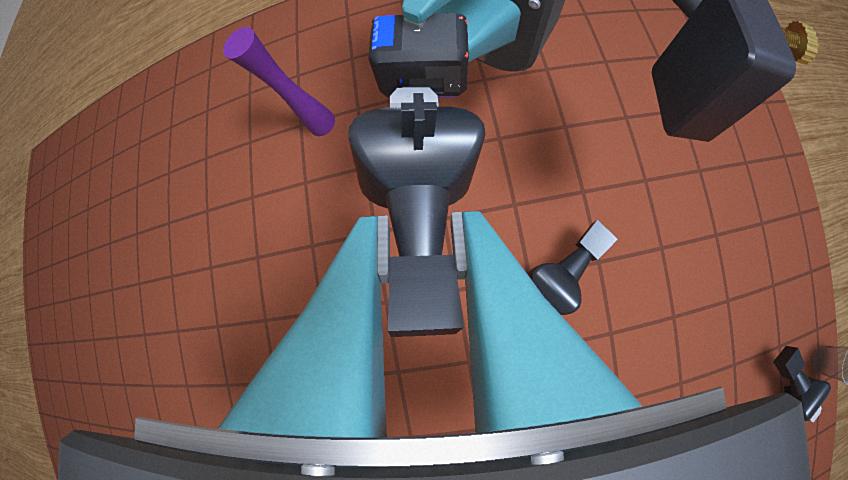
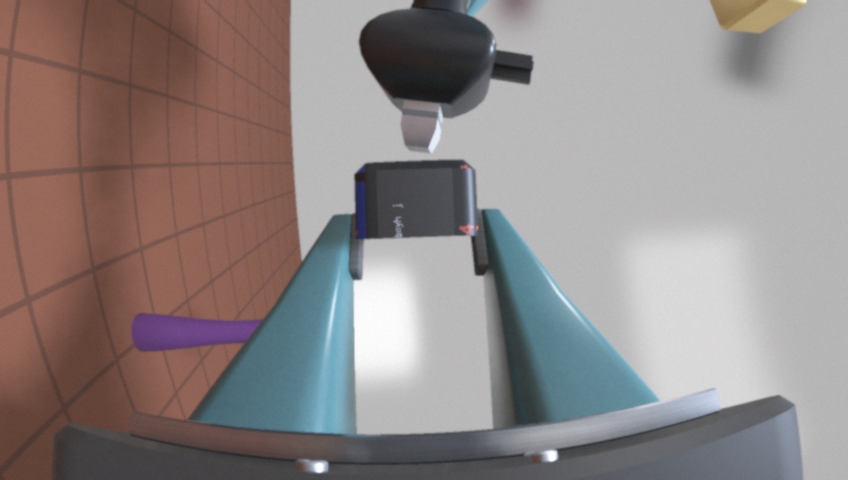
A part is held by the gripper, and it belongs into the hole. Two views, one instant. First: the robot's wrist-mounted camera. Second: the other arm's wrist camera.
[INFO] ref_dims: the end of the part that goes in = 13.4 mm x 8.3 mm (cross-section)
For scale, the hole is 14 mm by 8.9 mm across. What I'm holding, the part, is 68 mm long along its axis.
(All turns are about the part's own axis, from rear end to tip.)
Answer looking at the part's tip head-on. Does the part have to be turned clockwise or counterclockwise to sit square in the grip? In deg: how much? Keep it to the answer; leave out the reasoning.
2.8° clockwise
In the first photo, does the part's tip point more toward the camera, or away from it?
away
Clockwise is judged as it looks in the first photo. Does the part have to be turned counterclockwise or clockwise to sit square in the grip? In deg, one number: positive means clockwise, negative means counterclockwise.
-2.8
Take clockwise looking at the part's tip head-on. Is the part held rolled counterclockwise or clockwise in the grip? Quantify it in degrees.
2.8° counterclockwise
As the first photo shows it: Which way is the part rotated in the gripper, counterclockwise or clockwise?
clockwise
